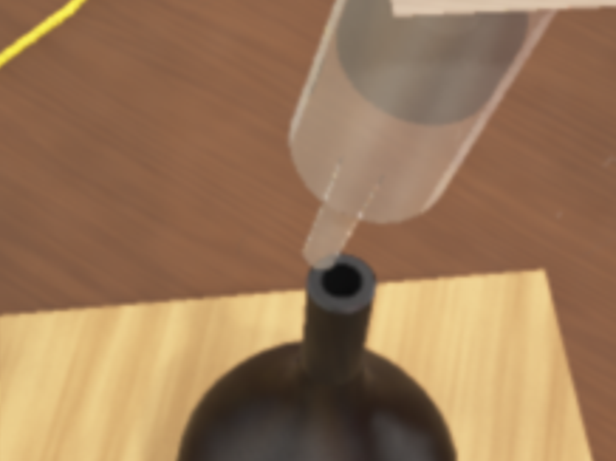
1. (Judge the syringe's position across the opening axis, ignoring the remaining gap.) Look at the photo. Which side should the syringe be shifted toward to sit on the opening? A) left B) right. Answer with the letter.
B
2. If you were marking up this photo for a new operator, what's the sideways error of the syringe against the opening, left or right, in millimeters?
Left, 3 mm
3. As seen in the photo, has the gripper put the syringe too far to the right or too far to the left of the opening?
It has put it too far to the left.
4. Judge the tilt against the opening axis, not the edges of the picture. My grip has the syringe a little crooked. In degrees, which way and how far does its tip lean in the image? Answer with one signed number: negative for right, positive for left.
12°
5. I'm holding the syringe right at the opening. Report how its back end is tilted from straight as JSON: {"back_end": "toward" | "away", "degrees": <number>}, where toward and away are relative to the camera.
{"back_end": "toward", "degrees": 4}
